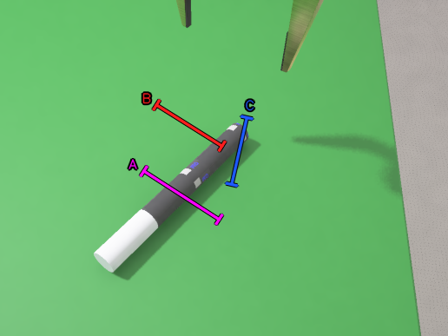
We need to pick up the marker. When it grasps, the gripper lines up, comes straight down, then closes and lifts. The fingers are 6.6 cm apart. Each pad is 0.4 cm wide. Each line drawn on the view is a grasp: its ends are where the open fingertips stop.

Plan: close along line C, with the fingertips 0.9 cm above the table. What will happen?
It slips out as the fingers close.
